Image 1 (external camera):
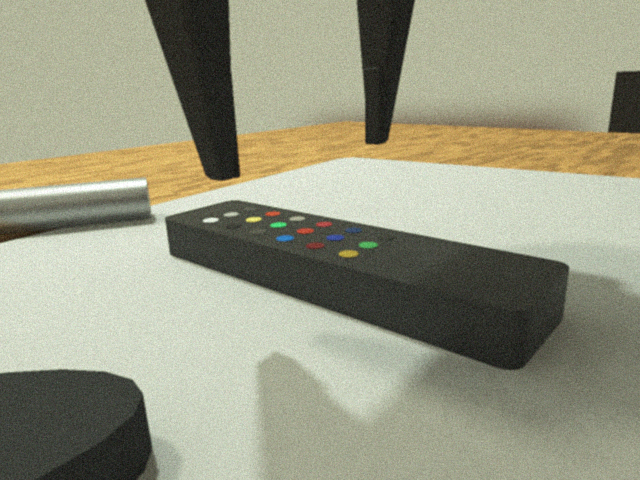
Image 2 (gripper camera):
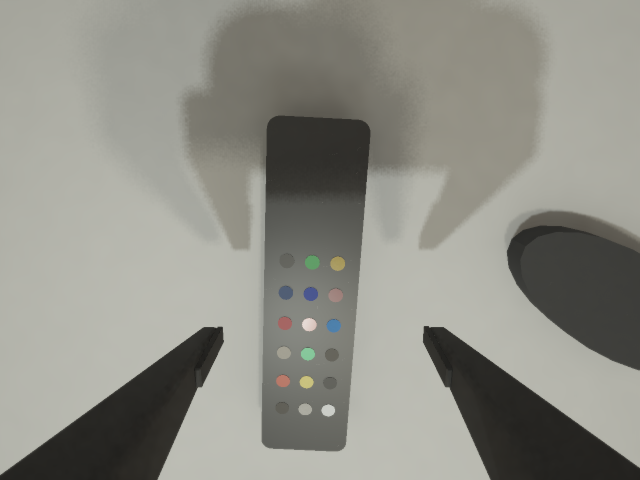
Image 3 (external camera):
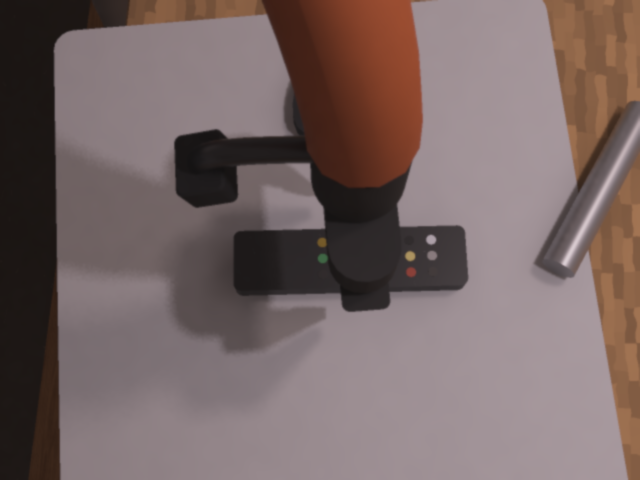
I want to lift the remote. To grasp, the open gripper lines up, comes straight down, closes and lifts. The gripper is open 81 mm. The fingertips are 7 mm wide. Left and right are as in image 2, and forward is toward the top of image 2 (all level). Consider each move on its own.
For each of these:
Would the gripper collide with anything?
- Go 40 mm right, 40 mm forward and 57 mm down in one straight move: Yes
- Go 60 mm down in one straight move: Yes
